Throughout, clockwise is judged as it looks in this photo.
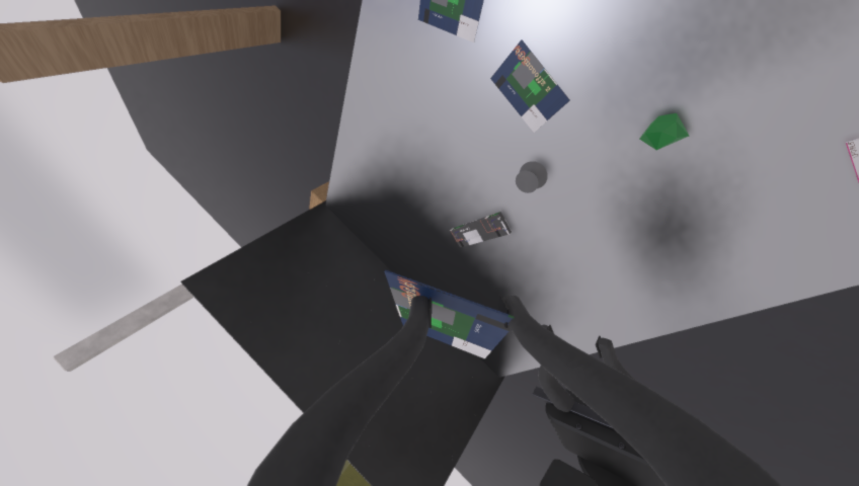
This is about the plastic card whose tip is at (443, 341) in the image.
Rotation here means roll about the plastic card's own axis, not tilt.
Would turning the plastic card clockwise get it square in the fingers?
no

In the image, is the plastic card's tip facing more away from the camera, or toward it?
away
